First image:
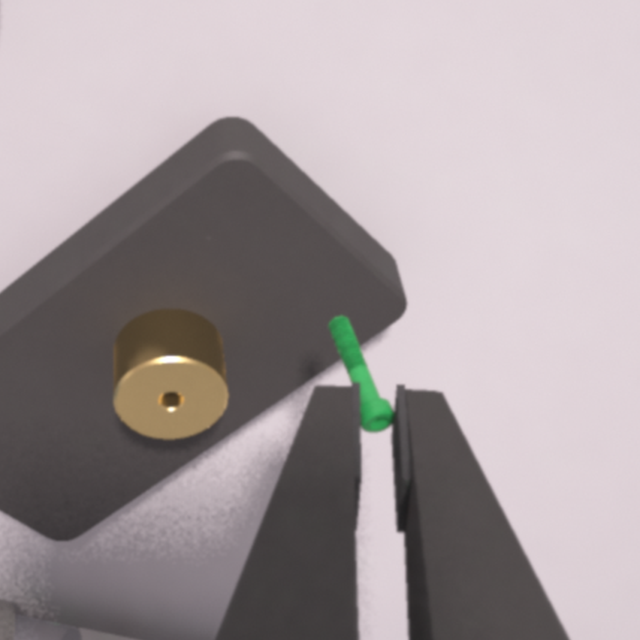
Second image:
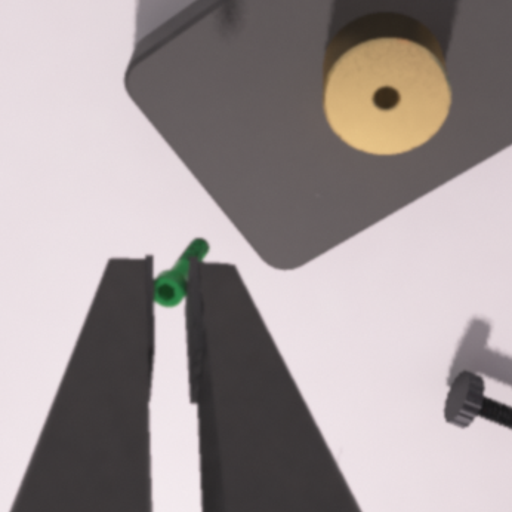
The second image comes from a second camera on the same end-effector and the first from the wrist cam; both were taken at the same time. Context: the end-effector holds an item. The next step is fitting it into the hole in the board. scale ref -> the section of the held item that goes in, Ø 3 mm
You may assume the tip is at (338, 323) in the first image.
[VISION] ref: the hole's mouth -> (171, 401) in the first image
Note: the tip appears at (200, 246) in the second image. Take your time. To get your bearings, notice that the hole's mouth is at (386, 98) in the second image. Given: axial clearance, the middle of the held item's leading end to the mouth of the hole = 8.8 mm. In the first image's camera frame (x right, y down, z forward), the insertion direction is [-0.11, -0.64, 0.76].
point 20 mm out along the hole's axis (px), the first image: (176, 501)
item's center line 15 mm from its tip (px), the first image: (372, 407)
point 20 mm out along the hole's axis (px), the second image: (393, 160)
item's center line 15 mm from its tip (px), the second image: (171, 284)
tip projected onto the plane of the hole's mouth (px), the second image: (205, 217)
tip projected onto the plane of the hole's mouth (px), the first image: (330, 283)
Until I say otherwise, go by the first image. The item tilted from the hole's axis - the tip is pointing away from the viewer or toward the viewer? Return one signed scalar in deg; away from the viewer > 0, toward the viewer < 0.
-9
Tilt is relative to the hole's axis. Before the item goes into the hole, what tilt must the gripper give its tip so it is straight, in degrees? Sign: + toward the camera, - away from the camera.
-9°
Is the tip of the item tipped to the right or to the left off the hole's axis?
left
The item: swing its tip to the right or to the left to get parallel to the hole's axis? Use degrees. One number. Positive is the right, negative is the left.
9
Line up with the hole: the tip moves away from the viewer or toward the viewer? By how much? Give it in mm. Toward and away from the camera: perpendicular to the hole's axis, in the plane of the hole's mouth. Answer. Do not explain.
away, 20 mm
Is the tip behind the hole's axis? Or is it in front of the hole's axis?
in front
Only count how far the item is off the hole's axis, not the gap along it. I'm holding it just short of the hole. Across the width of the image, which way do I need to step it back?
To the left.
